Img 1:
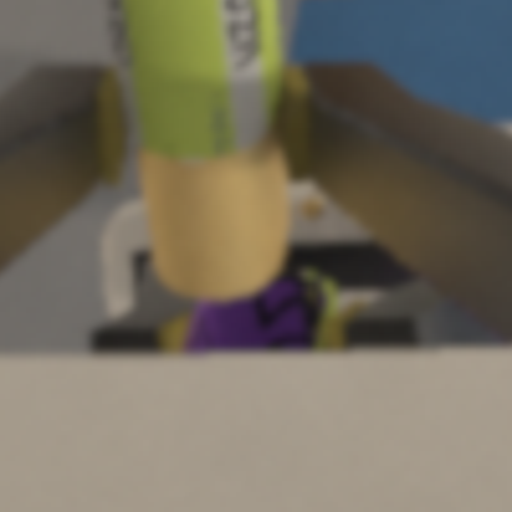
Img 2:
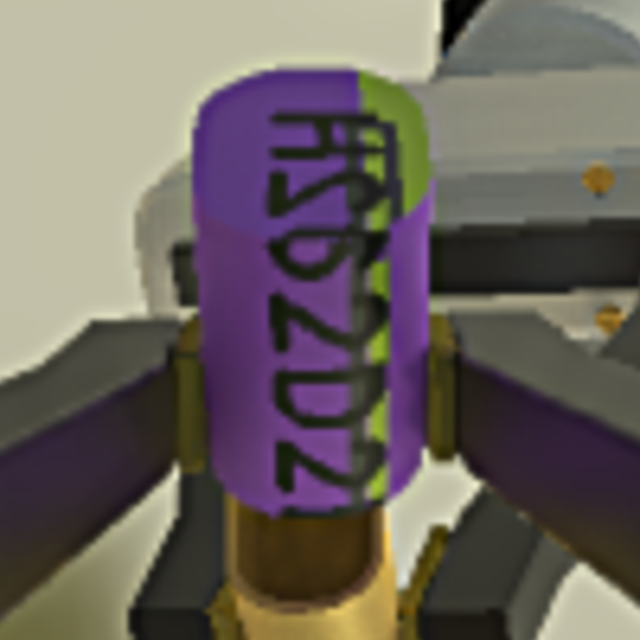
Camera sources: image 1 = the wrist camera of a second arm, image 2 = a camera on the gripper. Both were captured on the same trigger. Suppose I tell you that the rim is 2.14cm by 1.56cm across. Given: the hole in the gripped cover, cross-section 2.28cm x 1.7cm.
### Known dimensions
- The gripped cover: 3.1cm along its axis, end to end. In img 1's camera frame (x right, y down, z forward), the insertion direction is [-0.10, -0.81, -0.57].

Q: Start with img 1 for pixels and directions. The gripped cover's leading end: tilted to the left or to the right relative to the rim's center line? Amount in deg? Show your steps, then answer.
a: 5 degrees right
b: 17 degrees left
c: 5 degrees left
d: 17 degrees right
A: Leading end at [259, 324]
10 mm back along its center line: [272, 382]
If it were straight, that would be at [265, 375]
The difference has a component of 6.2 px to the right
At about 7.43 px/mm, that's 6.2 / 7.43 = 0.8 mm
Its rear end leans asin(0.8 / 10) = 5° that way, so its leading end points to the left
Answer: c
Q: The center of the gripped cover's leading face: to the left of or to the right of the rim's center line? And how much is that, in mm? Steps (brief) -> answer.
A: Leading end at [259, 324], rim at [223, 238]
Gap along the axis ≈ 15.7 mm
Pushed straight on, it lands at [249, 236]
Its miss has a component of 26.5 px to the right
Scale that way ≈ 8.06 px/mm
Offset = 26.5 / 8.06 = 3.3 mm
Answer: right, 3.3 mm
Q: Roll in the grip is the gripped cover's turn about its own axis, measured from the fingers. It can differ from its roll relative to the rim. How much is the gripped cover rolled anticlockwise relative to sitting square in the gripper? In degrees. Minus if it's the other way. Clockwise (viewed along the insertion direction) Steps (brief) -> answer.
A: Across its leading end, its midline runs from [188, 327] to [333, 321]
Square in the fingers, that would run from [188, 327] to [333, 321]
So it's rolled about 0°
Answer: 0
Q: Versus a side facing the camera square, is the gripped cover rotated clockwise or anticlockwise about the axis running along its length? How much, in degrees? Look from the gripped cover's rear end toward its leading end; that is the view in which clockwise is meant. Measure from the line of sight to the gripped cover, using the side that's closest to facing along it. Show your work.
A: Across its leading end, its midline runs from [188, 327] to [333, 321]
Square to the camera, that would run from [186, 340] to [332, 308]
So it's rolled about 17° anticlockwise
Answer: anticlockwise, 17 degrees
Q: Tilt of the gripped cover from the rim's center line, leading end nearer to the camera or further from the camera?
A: further
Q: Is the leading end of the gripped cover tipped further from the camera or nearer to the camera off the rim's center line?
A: further
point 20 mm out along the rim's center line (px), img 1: [237, 348]
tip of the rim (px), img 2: [304, 523]
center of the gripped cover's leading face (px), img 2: [316, 423]
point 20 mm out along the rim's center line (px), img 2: [274, 392]
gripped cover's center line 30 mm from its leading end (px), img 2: [310, 155]
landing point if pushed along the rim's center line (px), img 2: [337, 524]
